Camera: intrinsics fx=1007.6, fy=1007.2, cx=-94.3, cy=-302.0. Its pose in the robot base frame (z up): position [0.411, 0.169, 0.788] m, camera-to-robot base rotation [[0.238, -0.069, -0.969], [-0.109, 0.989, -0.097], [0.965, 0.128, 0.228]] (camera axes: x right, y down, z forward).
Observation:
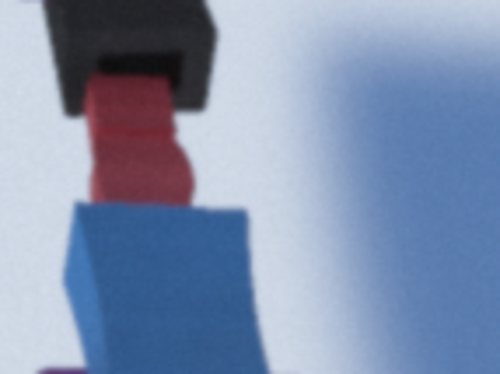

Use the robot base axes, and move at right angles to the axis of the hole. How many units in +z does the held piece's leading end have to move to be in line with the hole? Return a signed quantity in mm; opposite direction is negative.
1.2

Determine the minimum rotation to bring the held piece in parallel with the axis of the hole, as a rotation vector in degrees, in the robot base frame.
[1, -3, -3]

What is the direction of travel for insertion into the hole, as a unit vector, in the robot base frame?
[-0.83, -0.55, 0.12]

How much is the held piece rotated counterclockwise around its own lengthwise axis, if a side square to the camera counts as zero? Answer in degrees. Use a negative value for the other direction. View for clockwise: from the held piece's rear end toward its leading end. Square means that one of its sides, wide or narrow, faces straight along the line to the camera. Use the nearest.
-13.5

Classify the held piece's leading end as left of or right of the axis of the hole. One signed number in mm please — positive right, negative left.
-2.9

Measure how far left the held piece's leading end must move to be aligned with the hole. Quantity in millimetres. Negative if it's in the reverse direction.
-2.9

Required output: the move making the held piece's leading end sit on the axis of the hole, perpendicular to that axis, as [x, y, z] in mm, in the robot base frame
[2.1, -3.0, 1.2]

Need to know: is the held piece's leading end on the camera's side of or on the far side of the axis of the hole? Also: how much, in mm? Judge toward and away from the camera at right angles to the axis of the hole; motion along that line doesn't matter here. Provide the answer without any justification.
2.6 mm to the far side

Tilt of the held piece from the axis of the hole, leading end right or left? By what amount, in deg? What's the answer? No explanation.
4.0 degrees right

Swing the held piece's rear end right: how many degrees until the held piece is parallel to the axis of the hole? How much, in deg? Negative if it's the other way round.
4.0
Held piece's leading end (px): (124, 92)
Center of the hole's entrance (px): (139, 74)
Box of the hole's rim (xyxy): [93, 50, 185, 96]
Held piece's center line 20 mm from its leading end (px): (146, 216)
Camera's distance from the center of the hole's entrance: 16.7 cm
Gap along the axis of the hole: 0.6 mm
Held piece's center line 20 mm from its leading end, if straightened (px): (156, 213)
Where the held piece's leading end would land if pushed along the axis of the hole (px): (123, 89)
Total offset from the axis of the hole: 3.9 mm
